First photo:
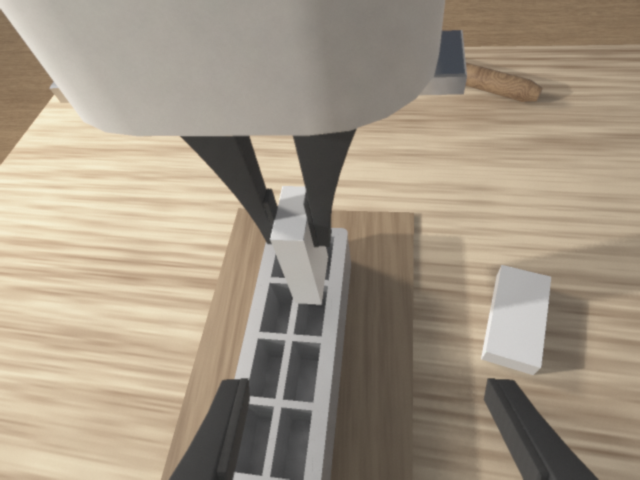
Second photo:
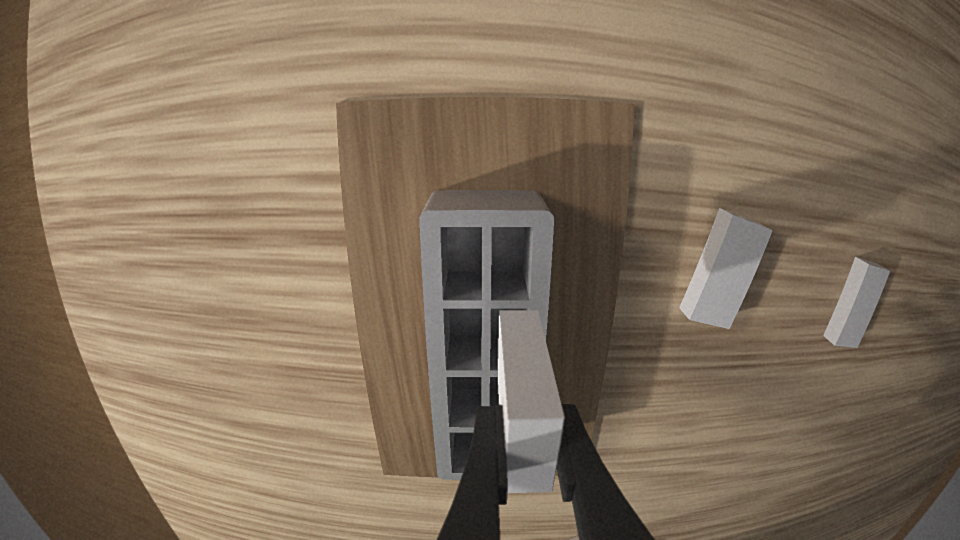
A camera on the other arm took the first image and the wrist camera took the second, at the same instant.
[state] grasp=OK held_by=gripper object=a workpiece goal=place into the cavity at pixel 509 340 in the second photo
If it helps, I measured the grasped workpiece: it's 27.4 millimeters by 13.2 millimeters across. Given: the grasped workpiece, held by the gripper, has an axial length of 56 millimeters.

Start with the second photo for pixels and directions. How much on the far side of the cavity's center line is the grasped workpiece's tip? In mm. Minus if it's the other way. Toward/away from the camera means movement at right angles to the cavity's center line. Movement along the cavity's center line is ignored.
-8.5
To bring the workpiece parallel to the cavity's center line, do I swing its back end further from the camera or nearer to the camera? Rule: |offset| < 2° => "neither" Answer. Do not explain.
neither
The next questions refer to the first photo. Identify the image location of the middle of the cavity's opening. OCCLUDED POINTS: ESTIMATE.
(311, 309)
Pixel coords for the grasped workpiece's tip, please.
(312, 279)
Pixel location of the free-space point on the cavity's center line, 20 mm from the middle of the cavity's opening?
(305, 292)
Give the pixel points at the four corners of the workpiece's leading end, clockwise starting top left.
(303, 256), (327, 257), (321, 304), (295, 303)
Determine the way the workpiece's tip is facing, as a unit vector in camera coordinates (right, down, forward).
[0.13, 0.56, 0.82]
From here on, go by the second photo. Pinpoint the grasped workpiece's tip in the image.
(517, 344)
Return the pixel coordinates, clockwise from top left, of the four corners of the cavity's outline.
(490, 308), (529, 308), (525, 370), (489, 370)
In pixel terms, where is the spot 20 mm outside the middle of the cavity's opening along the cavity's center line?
(512, 369)
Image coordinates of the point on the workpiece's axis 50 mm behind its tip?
(530, 443)
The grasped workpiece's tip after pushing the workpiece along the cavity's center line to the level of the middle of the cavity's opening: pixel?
(513, 321)
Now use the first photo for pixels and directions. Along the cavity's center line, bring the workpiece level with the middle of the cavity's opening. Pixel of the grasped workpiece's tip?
(316, 294)
